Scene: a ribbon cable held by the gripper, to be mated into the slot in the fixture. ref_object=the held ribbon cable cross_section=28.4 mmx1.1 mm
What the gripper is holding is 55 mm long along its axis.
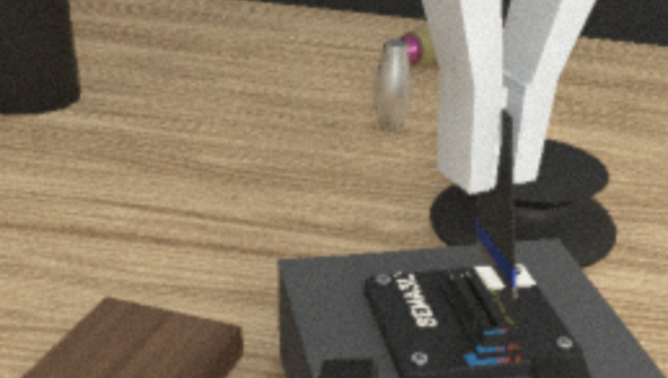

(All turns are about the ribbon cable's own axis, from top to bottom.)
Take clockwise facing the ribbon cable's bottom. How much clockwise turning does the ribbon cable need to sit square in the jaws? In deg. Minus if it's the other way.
+14.1
